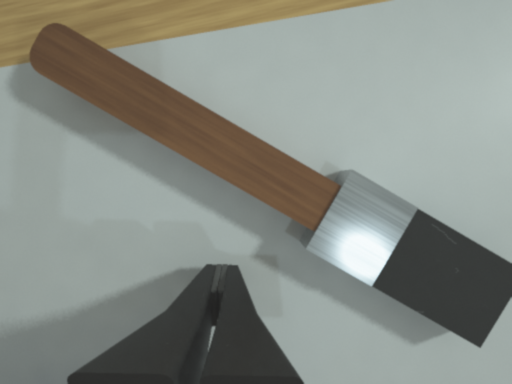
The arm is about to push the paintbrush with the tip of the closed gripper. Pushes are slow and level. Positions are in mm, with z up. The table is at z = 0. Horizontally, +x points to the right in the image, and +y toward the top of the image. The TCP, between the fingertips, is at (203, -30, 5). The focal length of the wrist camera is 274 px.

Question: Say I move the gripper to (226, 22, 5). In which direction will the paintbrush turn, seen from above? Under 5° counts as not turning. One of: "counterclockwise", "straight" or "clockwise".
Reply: clockwise

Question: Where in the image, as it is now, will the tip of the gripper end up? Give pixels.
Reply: (284, 136)

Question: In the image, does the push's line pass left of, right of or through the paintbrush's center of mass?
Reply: Left of it

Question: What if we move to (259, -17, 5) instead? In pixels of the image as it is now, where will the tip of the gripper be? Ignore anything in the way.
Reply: (374, 244)

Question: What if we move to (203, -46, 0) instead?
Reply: (224, 317)
